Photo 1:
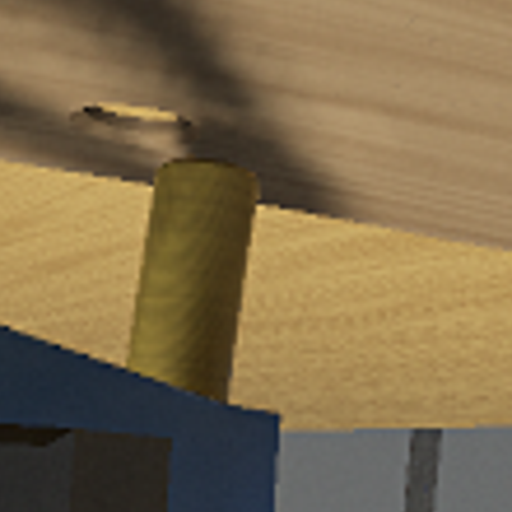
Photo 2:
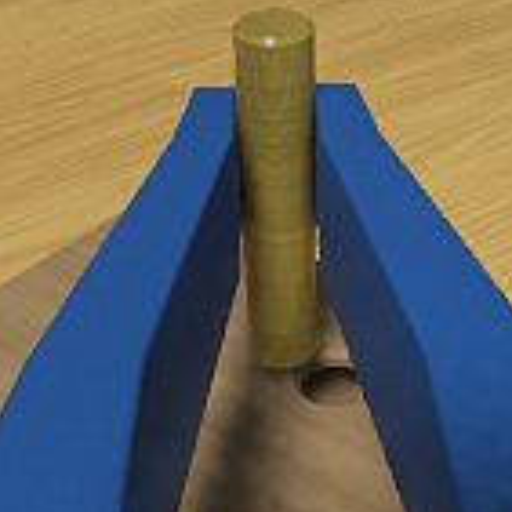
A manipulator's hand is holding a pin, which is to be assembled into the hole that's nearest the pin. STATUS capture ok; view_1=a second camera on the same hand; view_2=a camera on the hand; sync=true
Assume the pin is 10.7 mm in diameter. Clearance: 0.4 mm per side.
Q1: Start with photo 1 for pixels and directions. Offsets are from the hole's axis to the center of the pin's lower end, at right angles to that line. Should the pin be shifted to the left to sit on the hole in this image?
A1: Yes
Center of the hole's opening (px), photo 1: (135, 126)
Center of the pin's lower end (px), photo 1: (208, 171)
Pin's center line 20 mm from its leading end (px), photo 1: (179, 363)
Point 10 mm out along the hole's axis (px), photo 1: (121, 219)
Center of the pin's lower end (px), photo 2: (283, 348)
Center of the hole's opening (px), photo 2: (336, 376)
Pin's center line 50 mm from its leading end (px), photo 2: (274, 64)
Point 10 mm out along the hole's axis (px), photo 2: (336, 328)
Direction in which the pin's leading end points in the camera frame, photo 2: [-0.01, 0.85, 0.53]
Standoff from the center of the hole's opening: 4 mm
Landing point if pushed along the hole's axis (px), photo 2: (283, 369)
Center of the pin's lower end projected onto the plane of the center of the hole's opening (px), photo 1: (214, 130)
